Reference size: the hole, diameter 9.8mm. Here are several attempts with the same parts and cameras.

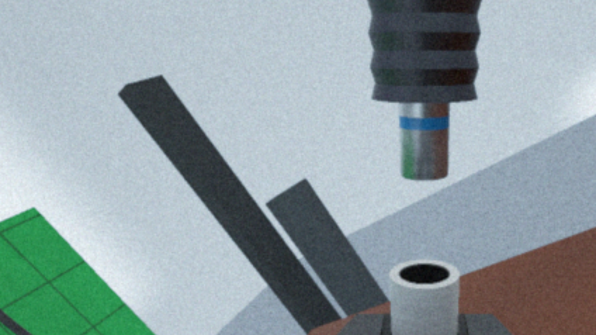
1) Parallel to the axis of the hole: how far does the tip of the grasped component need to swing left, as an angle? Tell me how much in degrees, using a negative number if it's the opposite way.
0
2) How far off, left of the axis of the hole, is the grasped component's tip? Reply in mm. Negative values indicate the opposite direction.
0.0
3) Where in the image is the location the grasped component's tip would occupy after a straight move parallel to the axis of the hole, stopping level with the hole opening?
[424, 273]

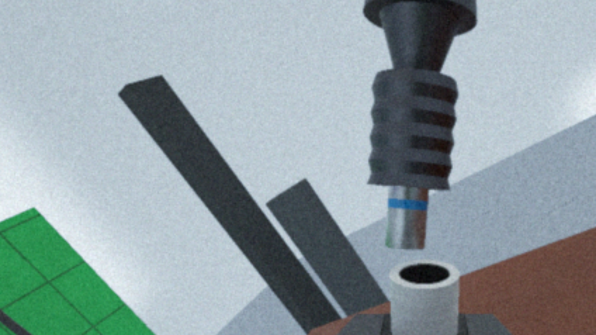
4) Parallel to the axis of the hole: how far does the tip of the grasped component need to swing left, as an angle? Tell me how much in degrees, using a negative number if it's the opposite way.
-5
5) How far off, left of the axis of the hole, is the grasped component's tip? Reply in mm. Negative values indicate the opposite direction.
4.0
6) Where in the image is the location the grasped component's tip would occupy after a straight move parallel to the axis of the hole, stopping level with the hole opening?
[405, 253]

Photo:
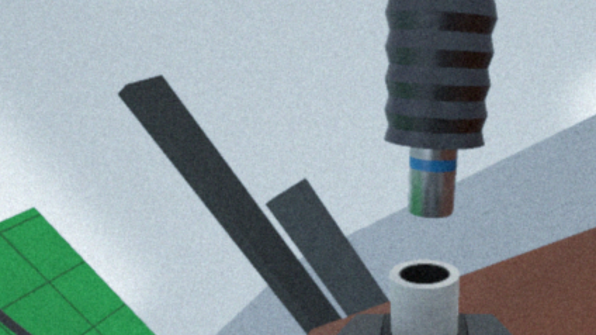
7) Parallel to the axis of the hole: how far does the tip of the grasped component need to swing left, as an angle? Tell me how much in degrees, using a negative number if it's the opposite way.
-3
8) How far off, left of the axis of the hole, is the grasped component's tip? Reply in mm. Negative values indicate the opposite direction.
-1.1
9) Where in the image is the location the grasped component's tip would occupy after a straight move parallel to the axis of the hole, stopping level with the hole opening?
[430, 271]

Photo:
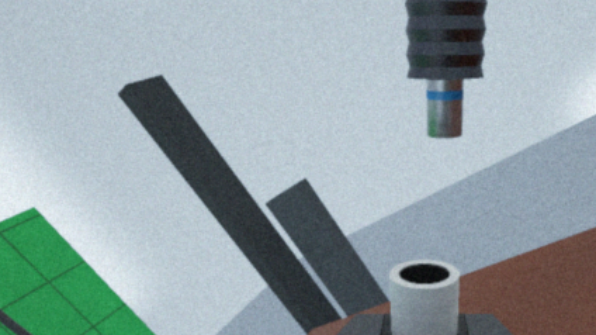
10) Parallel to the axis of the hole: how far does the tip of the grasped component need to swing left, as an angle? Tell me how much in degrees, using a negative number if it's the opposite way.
0
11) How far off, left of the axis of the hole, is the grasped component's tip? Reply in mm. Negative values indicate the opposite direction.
-4.0
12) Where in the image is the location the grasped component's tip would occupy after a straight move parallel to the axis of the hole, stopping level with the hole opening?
[442, 218]

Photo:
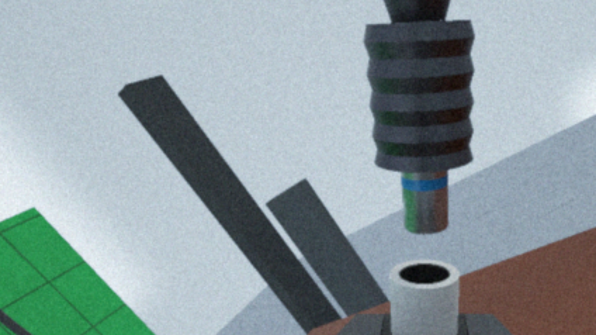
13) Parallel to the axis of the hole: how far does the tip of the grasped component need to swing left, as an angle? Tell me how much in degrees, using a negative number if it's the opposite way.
2
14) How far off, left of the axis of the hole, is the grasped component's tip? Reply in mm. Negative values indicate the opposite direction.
-0.4
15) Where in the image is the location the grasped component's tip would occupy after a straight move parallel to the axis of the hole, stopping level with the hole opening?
[426, 270]

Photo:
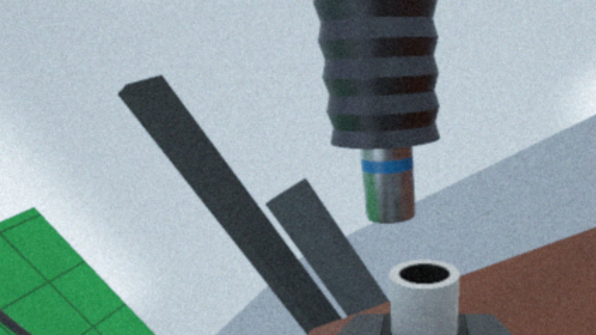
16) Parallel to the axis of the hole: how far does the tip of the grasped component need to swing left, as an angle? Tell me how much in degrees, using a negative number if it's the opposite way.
2
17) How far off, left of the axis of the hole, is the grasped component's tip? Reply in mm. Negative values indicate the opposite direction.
6.0
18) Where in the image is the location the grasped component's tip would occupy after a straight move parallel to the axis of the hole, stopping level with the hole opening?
[393, 286]

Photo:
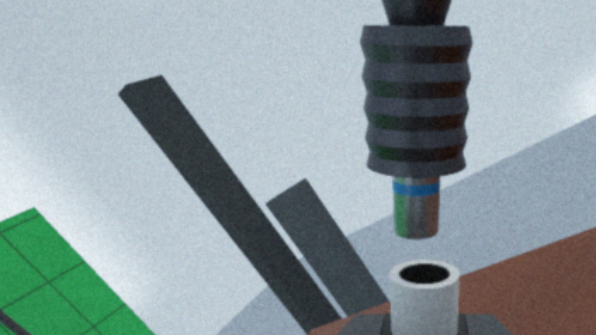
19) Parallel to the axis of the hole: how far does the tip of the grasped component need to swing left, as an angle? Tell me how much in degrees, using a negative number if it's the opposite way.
-1
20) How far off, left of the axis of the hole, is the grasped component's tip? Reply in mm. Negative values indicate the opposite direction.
1.6
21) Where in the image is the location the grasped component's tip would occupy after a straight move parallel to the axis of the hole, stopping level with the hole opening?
[416, 272]

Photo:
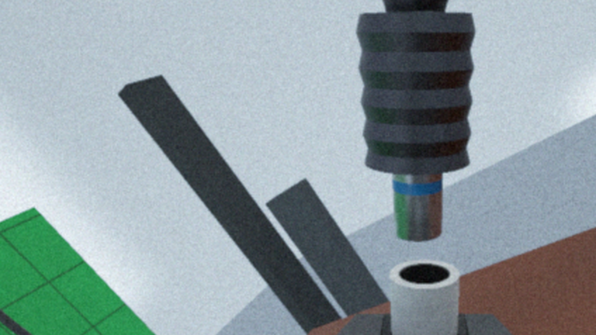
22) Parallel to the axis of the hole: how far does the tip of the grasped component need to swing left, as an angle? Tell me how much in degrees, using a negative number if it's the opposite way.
0
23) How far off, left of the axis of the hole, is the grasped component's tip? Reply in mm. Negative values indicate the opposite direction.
1.1
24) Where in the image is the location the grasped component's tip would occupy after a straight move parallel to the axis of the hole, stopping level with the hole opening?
[418, 282]
